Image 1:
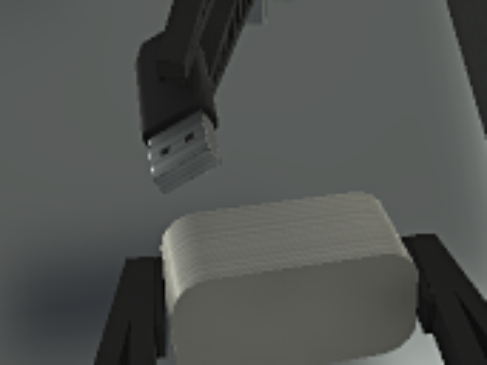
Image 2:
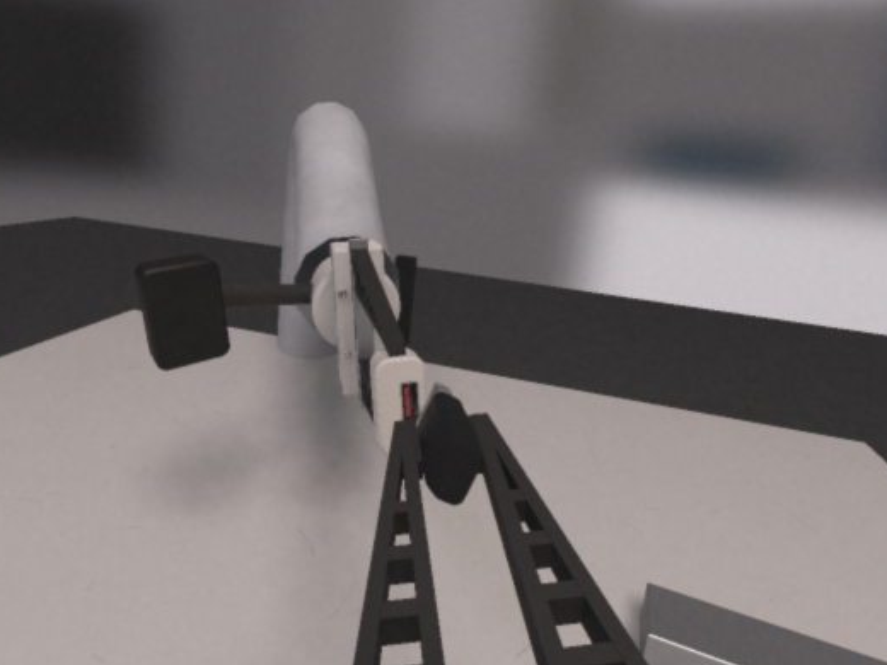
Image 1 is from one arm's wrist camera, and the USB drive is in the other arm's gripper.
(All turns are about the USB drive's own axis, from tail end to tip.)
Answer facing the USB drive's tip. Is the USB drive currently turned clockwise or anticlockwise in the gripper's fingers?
anticlockwise
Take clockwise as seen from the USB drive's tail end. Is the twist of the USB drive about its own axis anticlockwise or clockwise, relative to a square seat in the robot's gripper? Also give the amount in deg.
clockwise, 29.7°
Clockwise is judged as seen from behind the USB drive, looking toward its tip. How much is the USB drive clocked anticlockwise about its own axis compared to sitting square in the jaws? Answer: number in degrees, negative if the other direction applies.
-29.7
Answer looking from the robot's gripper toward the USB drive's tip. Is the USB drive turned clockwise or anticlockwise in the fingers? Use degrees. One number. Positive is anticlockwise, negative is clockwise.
-29.7
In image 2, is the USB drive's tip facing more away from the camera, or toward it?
away
